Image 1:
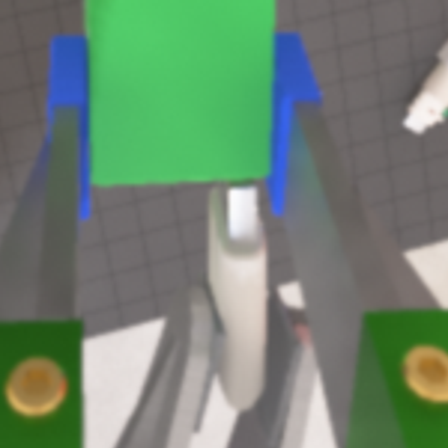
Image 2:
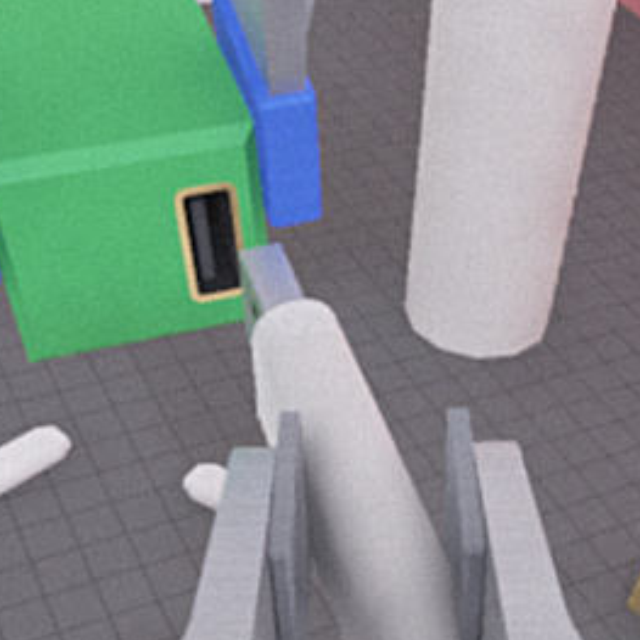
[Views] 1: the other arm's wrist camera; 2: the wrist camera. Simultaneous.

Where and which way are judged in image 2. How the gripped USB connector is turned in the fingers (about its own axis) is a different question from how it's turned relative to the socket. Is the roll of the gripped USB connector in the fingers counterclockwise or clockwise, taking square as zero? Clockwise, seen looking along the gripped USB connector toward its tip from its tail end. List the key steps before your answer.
Across its tip, its midline runs from (242, 294) to (282, 286)
Square in the fingers, that would run from (242, 295) to (282, 286)
So it's rolled about 2° clockwise
So: clockwise

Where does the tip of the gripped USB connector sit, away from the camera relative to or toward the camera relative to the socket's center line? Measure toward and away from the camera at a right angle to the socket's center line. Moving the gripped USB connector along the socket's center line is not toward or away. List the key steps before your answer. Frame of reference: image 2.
Image 2: tip at (262, 290), socket at (213, 244)
Image 1: tip at (236, 163), socket at (218, 140)
Let g be the gap along the axis, d the offset away from image 2's camera, and s the offset to the right in image 2
s ≈ 3.2 mm
In image 2 it looks 6.2 mm out along the axis: 0.55 g + 0.84 d - 0.02 s = 6.2
In image 1 it looks 3.7 mm out along the axis: 0.84 g - 0.55 d + 0.01 s = 3.7
Solving: g = 6.5 mm, d = 3.2 mm
So: away

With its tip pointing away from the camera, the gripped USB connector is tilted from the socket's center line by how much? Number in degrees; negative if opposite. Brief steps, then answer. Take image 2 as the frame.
If it were straight, the gripped USB connector would be seen about 36° from end-on
It's seen about 42° from end-on
Its tail end leans 42 - 36 = 6° away from the camera, so its tip points toward the camera
So: -6

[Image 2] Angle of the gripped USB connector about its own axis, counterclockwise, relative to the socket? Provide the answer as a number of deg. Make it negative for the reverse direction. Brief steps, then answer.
Across its tip, its midline runs from (242, 294) to (282, 286)
Matched to the socket, that would run from (242, 295) to (282, 286)
So it's rolled about 1° clockwise
So: -1

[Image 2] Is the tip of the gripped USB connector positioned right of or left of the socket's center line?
right
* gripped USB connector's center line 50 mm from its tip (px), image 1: (235, 377)
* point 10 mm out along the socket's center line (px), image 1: (217, 191)
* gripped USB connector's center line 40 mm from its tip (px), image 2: (385, 582)
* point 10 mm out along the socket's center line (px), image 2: (232, 296)
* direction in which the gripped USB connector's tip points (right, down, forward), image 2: [-0.33, -0.77, 0.55]
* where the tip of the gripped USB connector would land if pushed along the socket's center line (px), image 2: (249, 257)
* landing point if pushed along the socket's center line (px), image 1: (237, 130)
